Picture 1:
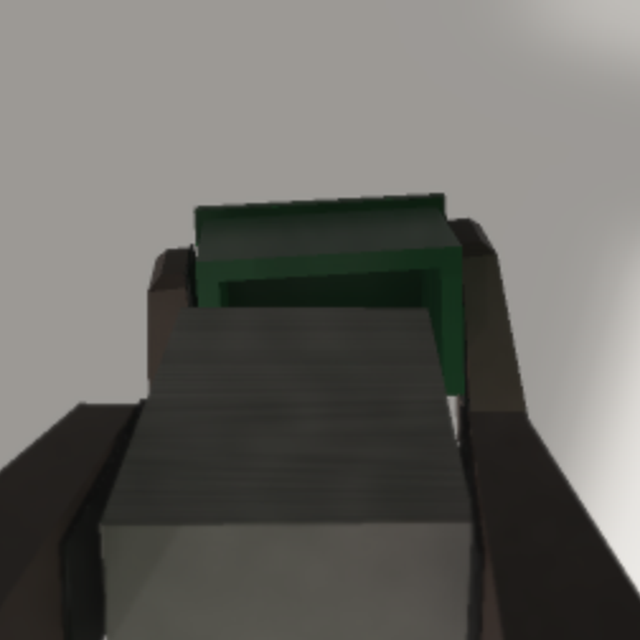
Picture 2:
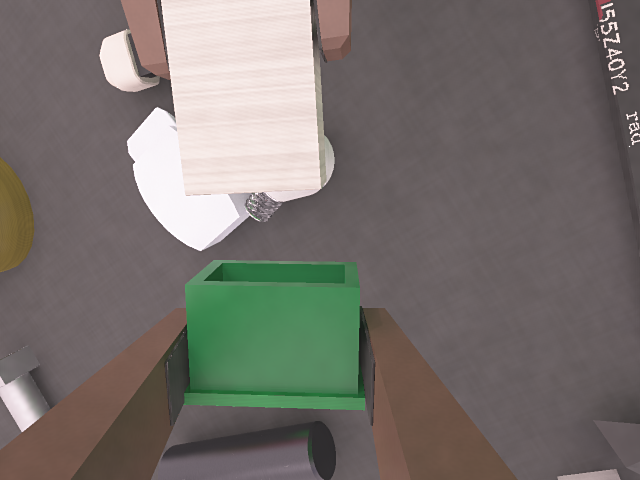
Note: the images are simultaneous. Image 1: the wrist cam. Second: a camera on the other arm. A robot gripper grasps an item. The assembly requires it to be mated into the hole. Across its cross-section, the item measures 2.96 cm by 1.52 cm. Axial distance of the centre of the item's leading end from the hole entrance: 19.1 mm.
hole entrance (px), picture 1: (333, 330)
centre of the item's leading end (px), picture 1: (305, 365)
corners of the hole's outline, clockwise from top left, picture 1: (218, 281), (441, 267), (443, 376), (226, 392)
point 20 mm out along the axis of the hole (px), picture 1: (342, 385)
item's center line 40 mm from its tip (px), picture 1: (293, 545)
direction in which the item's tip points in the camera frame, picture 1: [-0.06, -0.26, 0.96]
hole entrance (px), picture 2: (278, 272)
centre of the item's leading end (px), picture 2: (259, 188)
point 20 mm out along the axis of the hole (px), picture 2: (277, 185)
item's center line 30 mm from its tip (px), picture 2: (247, 49)
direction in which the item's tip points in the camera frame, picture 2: [0.06, 0.98, 0.21]
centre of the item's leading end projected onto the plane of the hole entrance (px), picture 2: (261, 269)
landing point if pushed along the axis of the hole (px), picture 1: (300, 315)

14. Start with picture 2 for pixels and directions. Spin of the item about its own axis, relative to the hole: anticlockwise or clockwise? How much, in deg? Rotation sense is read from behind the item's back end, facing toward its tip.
clockwise, 2.8 degrees

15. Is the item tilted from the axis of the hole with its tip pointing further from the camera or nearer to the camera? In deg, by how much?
further, 1.3 degrees

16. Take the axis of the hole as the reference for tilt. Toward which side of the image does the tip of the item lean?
Right

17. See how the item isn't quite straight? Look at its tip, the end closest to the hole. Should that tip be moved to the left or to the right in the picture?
Left

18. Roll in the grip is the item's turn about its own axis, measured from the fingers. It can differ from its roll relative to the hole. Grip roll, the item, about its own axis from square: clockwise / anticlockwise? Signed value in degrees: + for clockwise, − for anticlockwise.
0.2

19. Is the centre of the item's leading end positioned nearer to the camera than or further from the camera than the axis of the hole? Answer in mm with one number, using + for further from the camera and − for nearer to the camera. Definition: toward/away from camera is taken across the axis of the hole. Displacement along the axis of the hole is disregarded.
3.2

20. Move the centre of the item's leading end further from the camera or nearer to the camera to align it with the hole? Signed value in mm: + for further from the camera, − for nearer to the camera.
-3.2

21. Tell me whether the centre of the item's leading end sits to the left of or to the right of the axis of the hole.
left

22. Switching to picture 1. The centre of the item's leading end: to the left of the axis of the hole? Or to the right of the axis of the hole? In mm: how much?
left, 4.3 mm

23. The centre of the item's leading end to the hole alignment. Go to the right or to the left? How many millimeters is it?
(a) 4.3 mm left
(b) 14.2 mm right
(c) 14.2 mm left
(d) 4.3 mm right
d
